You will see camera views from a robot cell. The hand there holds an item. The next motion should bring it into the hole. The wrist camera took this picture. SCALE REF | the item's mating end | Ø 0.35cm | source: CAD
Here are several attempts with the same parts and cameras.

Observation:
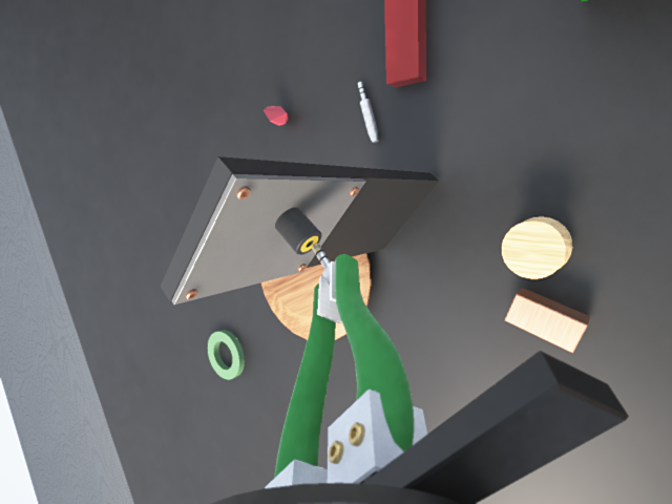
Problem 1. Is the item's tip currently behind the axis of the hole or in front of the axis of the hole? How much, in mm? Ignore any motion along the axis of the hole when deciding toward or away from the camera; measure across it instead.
behind, 4 mm

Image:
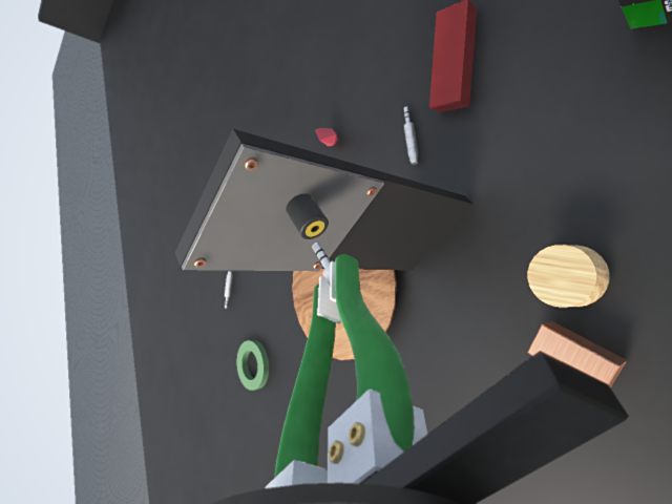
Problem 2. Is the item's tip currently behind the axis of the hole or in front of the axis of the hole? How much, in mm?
behind, 1 mm

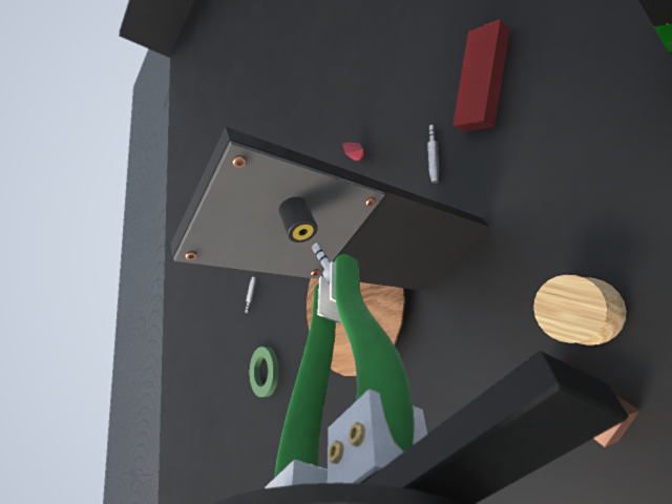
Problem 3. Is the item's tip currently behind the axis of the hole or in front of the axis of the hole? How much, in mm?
behind, 3 mm

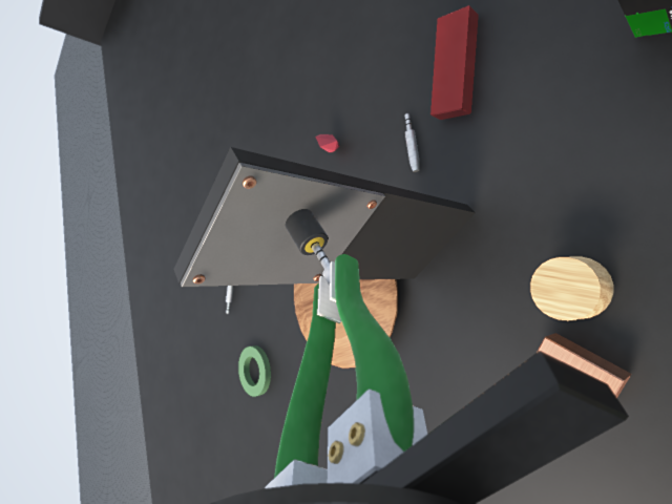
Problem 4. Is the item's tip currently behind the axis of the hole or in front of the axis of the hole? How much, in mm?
0 mm

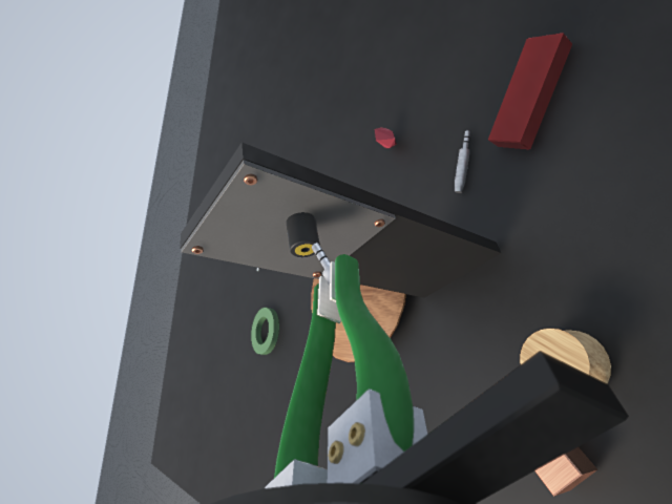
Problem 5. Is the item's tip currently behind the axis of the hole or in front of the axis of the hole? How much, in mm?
in front, 5 mm

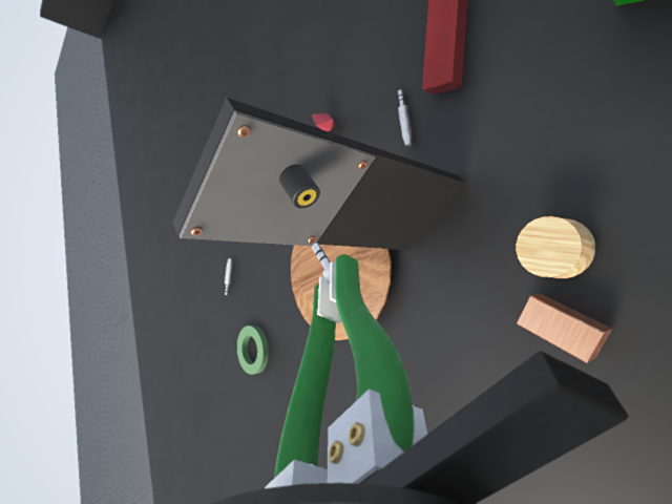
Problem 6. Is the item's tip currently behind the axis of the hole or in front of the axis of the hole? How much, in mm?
behind, 3 mm

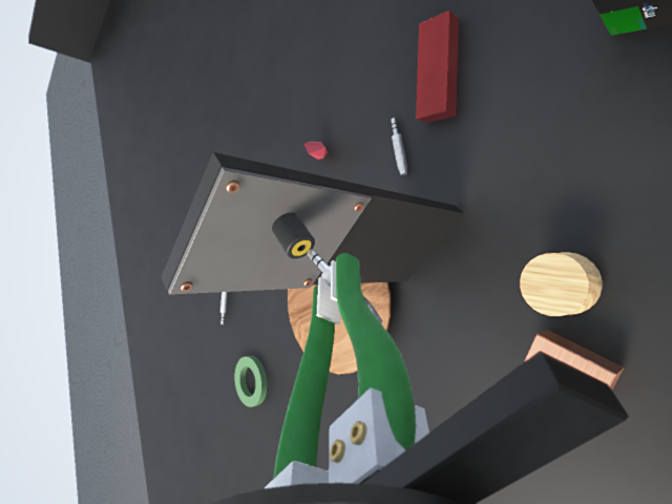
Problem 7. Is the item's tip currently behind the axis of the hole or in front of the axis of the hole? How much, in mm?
behind, 2 mm

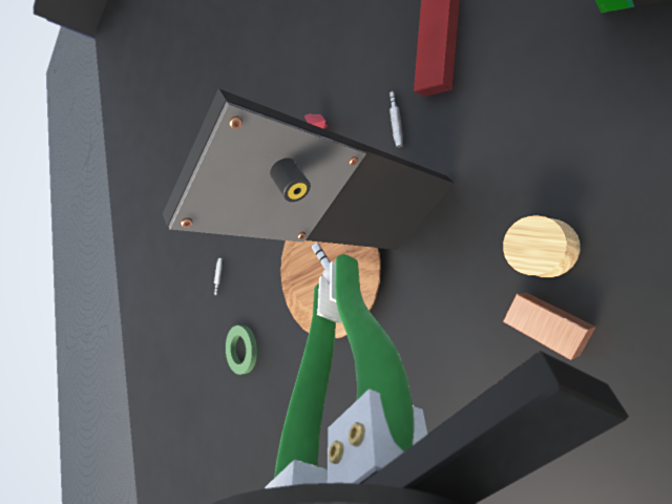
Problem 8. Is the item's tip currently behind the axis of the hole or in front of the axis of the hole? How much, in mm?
behind, 4 mm
